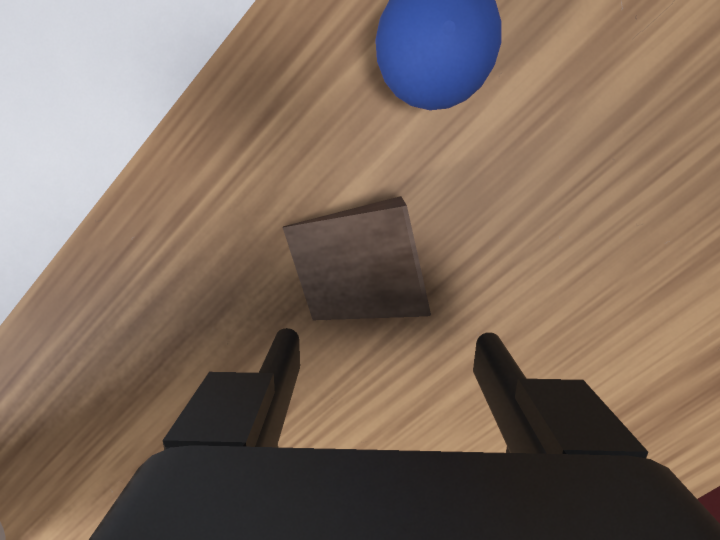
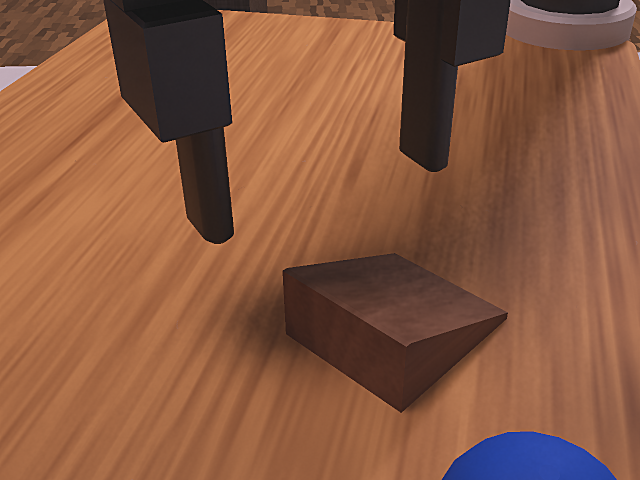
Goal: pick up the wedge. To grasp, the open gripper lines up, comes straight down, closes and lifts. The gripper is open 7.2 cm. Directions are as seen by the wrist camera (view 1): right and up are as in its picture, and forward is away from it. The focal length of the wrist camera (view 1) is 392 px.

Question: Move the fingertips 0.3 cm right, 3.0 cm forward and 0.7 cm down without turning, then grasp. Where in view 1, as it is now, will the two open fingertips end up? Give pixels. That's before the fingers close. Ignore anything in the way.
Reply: [316, 350] and [462, 353]

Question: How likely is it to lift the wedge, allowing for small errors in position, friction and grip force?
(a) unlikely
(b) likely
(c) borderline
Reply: a

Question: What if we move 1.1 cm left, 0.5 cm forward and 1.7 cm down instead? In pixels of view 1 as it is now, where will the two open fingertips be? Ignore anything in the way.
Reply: [277, 386] and [444, 389]

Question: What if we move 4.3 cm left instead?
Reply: [198, 349] and [371, 353]

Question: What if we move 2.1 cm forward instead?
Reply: [307, 340] and [460, 343]
